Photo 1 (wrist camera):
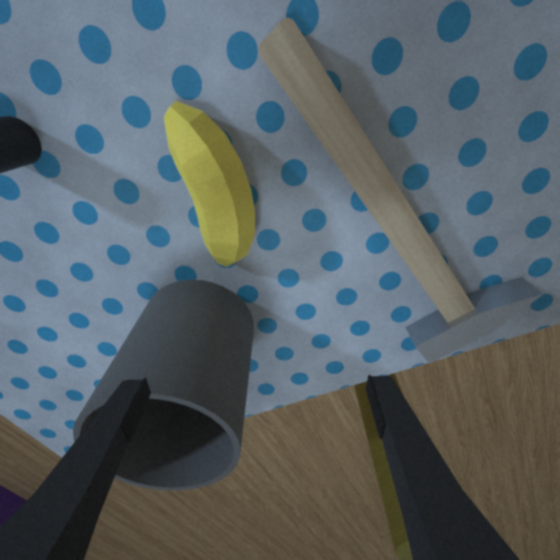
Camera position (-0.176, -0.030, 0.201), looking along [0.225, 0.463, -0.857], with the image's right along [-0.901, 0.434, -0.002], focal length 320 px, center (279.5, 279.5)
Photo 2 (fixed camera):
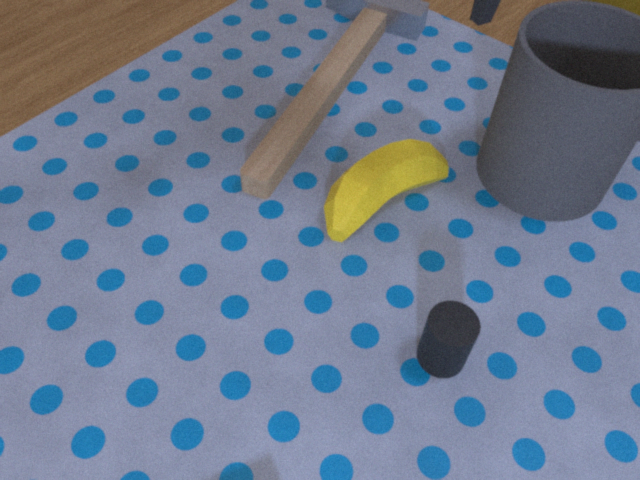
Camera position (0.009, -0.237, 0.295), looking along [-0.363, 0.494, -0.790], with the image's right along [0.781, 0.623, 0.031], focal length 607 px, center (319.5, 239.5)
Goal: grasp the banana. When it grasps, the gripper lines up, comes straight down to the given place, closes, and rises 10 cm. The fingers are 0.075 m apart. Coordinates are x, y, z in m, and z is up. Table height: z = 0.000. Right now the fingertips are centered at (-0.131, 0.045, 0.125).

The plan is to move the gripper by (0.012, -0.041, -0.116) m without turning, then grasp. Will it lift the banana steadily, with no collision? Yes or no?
Yes
